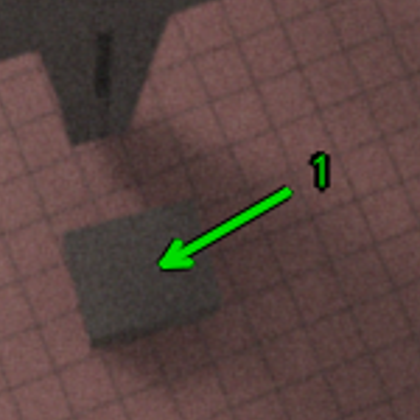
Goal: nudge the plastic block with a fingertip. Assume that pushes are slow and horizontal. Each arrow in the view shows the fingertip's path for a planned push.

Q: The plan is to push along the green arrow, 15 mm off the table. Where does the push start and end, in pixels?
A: From [286, 192] to [164, 264]

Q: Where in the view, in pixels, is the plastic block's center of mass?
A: [140, 276]

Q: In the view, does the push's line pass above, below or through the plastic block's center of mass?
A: Through it

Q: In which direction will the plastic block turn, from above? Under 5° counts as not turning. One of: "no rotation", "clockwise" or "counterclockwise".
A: no rotation
